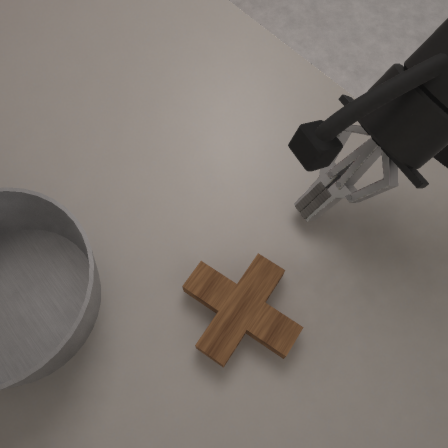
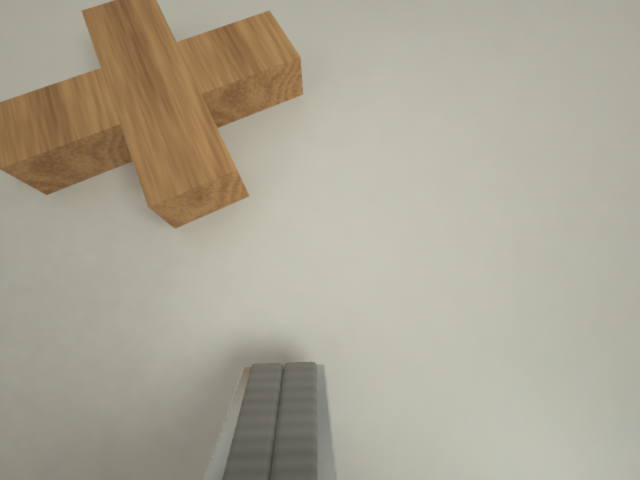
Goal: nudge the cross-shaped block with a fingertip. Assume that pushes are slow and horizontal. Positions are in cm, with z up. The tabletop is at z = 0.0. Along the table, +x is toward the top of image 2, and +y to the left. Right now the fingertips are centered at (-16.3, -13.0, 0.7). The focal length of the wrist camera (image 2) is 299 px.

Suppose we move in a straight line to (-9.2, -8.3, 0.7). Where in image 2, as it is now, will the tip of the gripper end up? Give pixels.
(161, 166)

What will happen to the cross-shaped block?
It slides, and turns clockwise by about 15° (seen from above).

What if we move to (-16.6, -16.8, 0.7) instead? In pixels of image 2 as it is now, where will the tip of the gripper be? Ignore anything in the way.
(431, 406)
